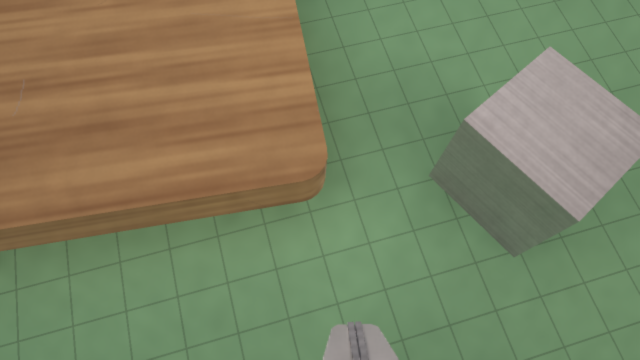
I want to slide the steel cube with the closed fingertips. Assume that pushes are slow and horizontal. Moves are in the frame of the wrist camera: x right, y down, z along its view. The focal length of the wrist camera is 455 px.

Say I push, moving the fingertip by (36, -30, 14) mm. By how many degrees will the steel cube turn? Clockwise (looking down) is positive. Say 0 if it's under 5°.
0

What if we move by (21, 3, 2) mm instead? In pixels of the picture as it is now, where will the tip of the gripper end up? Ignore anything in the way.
(454, 349)
